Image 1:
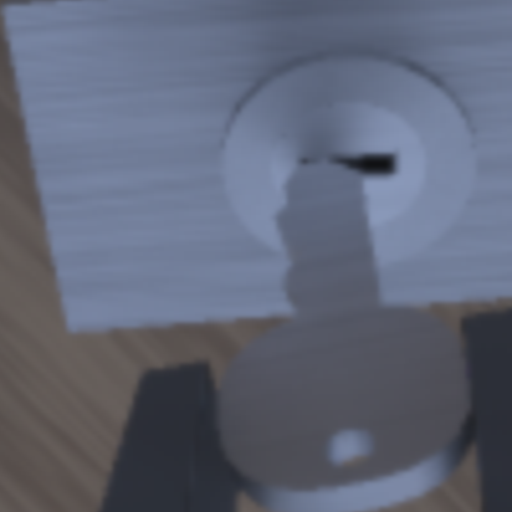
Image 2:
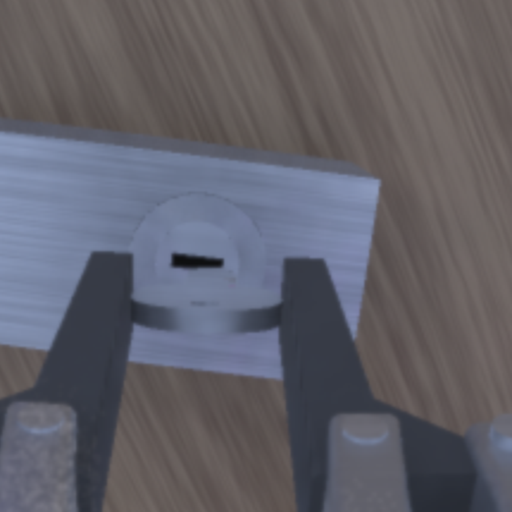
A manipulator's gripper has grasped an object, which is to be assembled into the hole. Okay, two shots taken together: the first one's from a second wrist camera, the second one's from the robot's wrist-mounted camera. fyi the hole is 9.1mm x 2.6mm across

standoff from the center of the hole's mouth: 1.9 mm
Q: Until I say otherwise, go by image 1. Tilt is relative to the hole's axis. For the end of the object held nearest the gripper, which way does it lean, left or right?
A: right
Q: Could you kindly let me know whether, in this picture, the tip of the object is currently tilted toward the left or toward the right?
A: The tip is tilted toward the left.
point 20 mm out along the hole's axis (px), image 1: (353, 293)
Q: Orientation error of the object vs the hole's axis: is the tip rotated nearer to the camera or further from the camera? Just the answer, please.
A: nearer
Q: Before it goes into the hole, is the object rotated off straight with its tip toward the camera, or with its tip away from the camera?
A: It's rotated with its tip toward the camera.
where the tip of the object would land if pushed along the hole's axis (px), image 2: (215, 271)
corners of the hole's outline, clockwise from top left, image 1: (300, 159), (396, 151), (398, 174), (302, 182)
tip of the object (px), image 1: (313, 170)
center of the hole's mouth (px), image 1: (349, 167)
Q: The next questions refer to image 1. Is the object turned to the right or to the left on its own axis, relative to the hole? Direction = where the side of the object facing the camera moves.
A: left
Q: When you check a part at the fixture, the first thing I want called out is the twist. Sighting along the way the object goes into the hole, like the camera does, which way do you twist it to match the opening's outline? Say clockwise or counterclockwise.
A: clockwise
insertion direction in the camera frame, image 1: [-0.02, -0.64, 0.77]
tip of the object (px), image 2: (215, 274)
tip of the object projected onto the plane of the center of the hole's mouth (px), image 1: (313, 159)
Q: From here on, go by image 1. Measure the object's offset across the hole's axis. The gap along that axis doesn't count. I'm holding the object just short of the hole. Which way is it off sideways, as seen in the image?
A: Left.
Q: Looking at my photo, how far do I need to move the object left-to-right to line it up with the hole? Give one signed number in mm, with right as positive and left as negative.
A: +3.4 mm
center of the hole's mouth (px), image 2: (197, 262)
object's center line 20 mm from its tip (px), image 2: (210, 292)
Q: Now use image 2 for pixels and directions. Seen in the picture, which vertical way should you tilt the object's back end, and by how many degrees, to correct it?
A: Down, 4°
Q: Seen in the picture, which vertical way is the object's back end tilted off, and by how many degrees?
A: Up, 4°
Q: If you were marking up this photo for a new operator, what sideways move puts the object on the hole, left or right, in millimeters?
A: Left, 3.1 mm
